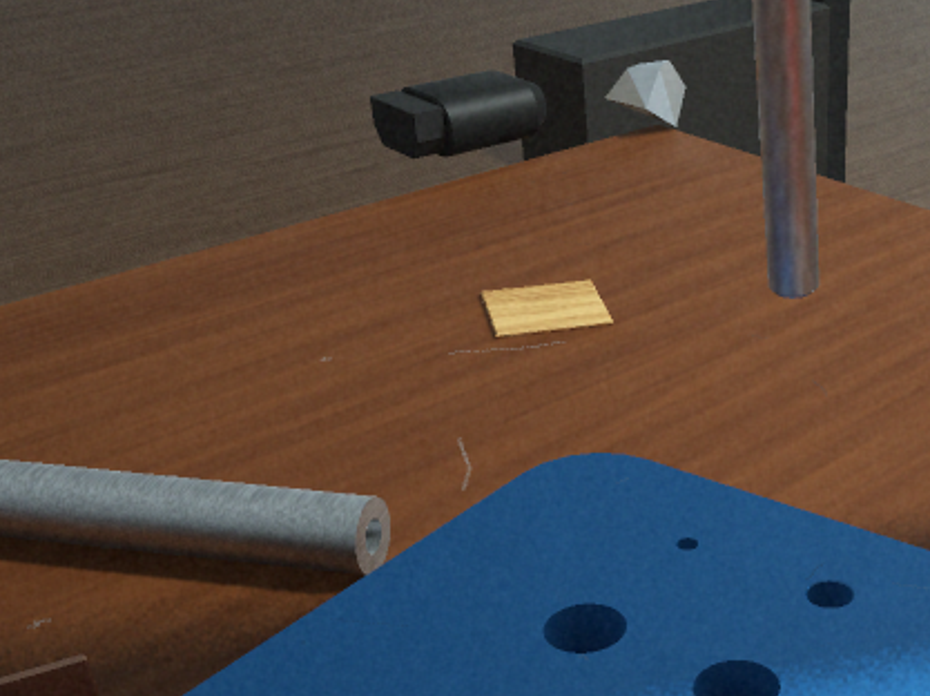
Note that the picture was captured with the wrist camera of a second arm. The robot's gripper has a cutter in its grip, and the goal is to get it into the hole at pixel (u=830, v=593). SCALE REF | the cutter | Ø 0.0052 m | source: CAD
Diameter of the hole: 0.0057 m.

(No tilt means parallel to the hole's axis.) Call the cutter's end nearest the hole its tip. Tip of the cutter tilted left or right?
Right
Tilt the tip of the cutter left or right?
Left
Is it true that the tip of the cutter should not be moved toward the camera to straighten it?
No
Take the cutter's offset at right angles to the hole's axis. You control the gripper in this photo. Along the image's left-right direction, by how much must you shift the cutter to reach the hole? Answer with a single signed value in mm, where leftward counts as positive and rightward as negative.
-4.7 mm
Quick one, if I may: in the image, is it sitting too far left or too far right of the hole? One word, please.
left
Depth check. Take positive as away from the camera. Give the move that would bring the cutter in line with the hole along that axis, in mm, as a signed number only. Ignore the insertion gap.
+5.8
